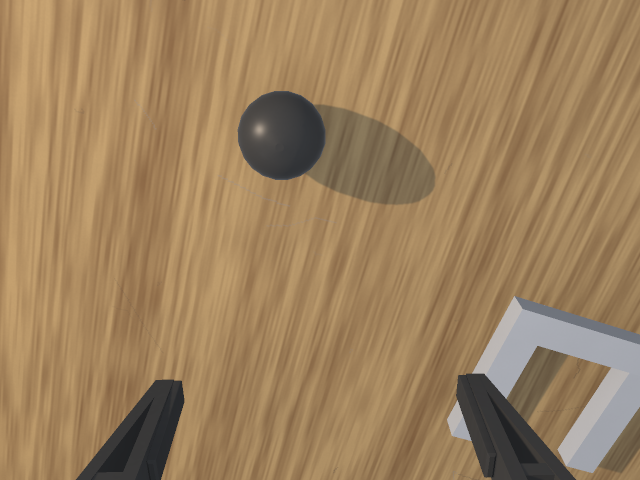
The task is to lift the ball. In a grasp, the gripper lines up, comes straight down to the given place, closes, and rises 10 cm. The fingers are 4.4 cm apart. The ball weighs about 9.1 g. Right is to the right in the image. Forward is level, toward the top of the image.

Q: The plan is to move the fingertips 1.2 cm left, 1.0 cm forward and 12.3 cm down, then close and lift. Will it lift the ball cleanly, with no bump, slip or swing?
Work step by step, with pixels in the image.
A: Open fingertips: (217, 138) and (344, 136)
Their height above the table: 1.8 cm
Way in: clear.
The fingers overlap it by 1.3 cm from their tips.
Width at the pads: 2.9 cm
Once gripped, the pads press on it about 10° from head-on.
Weight: about 9.1 g
Center of mass: (281, 135), 0.1 cm horizontally from the middle of where it's gripped
The pads can hold that.
Answer: Yes

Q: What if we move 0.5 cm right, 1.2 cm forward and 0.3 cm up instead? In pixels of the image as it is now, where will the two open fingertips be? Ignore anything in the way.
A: (205, 339) and (501, 333)

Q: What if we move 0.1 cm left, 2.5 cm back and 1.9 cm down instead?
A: (210, 428) and (421, 423)

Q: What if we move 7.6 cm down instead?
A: (238, 214) and (395, 211)

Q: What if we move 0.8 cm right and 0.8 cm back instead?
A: (237, 427) and (501, 422)

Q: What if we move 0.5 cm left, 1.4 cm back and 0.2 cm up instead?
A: (162, 465) and (423, 459)

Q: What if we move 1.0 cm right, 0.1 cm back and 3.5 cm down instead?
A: (264, 291) and (467, 287)
